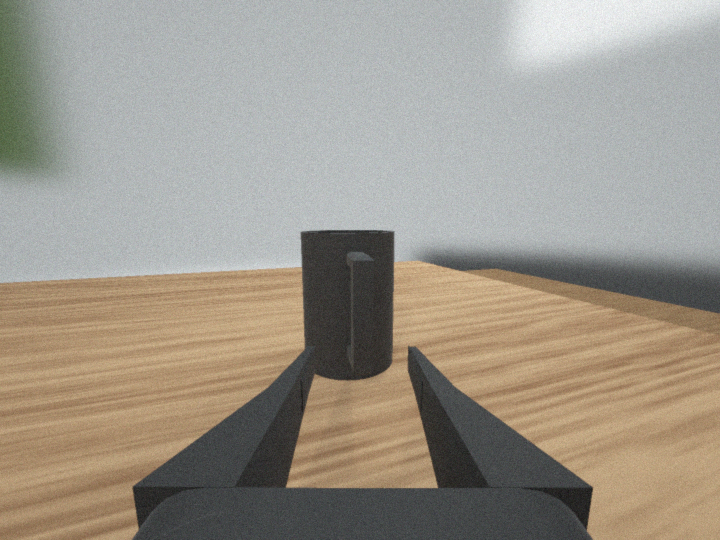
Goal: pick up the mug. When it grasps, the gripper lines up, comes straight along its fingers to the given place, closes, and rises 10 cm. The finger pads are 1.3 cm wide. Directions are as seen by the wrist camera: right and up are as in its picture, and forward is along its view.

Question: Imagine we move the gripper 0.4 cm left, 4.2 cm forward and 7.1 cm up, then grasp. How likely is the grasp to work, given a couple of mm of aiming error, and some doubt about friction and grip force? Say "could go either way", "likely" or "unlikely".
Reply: unlikely

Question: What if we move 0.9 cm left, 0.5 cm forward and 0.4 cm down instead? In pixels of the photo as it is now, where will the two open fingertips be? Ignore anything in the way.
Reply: [299, 362] and [388, 362]

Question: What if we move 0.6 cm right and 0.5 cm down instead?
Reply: [328, 367] and [420, 367]

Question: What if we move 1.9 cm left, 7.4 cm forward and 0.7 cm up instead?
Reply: [305, 318] and [366, 318]

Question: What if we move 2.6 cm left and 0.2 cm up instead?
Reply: [264, 353] and [356, 353]

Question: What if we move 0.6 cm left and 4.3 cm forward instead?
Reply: [316, 338] and [387, 338]

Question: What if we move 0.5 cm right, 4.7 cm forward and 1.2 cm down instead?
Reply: [333, 355] and [403, 355]

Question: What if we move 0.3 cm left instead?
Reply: [308, 357] and [400, 357]
